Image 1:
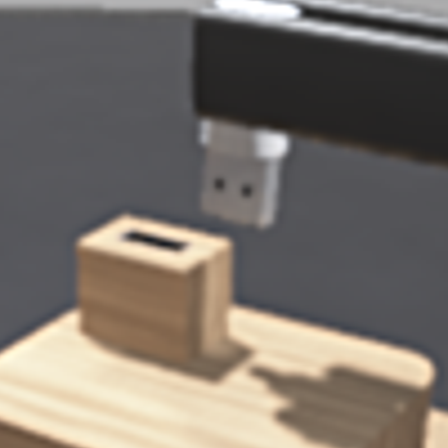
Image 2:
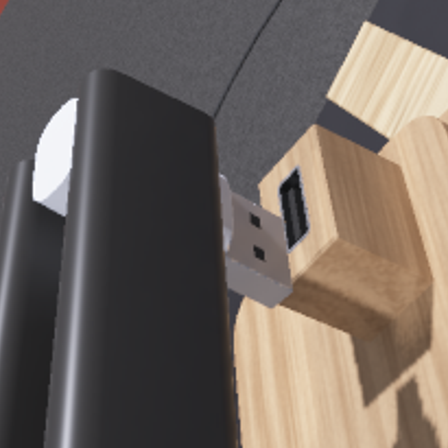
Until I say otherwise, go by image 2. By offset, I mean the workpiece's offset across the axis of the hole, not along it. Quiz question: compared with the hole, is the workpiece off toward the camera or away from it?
Toward it
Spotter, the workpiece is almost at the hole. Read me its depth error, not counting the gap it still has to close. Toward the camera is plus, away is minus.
+13 mm
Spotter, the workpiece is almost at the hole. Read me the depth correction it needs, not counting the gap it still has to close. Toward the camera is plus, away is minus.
-13 mm
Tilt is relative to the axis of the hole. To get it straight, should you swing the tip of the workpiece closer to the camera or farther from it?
closer
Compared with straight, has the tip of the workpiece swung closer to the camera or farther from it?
farther
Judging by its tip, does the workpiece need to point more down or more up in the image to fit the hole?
up
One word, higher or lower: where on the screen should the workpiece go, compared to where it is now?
higher
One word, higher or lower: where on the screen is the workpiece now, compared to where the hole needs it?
lower
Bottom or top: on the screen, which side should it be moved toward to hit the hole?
top
